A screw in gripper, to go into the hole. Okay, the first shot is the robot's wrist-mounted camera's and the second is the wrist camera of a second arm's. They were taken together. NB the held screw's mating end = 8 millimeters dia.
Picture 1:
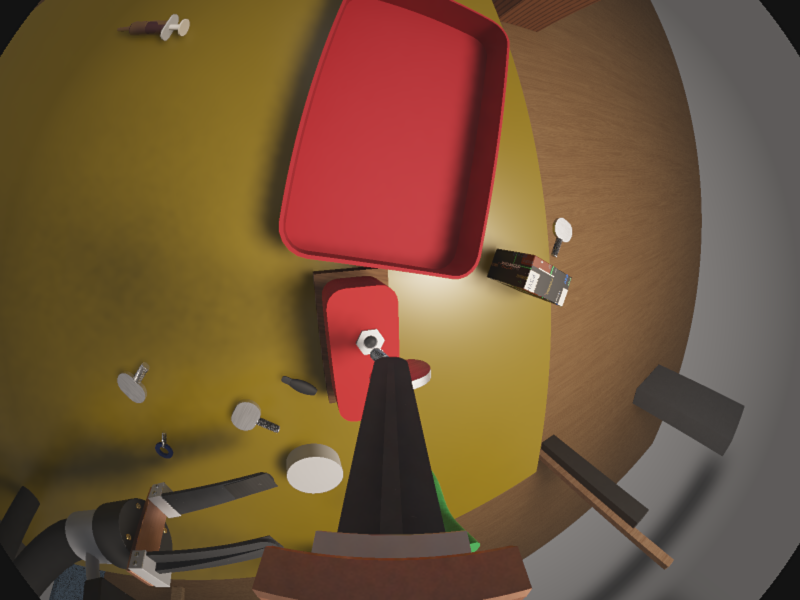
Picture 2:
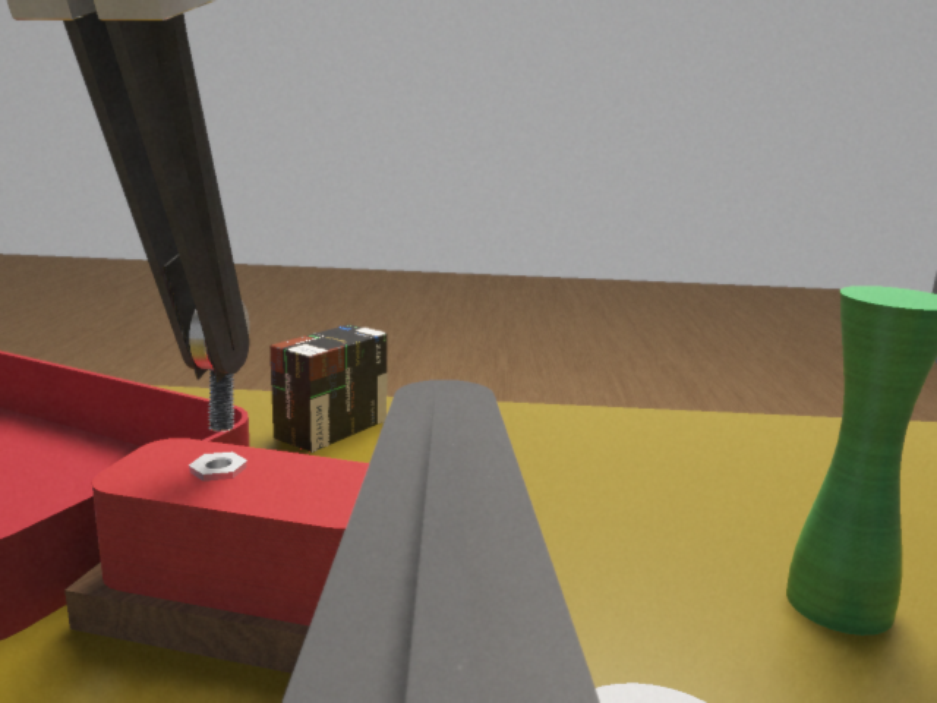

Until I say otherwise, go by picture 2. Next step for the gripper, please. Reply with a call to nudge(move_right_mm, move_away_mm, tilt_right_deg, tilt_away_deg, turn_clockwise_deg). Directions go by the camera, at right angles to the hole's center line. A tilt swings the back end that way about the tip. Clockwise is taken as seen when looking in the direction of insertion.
nudge(-1.7, 1.3, -3, -8, 0)

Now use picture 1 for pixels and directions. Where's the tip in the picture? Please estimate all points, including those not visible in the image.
(375, 353)

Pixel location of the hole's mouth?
(370, 342)

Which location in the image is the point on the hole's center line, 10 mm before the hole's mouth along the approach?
(374, 348)

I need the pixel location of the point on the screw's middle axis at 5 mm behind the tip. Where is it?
(379, 356)

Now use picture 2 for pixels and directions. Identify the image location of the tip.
(221, 428)

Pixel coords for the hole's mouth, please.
(218, 462)

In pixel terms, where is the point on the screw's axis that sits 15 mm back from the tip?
(221, 383)

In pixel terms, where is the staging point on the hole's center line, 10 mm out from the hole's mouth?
(216, 434)

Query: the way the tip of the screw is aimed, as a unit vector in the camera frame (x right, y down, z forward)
[-0.05, 0.99, 0.14]

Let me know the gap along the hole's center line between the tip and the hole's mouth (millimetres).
13 mm

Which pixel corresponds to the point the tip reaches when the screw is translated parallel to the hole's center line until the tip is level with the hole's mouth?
(223, 463)

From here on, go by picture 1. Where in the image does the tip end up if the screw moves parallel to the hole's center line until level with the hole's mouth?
(370, 345)
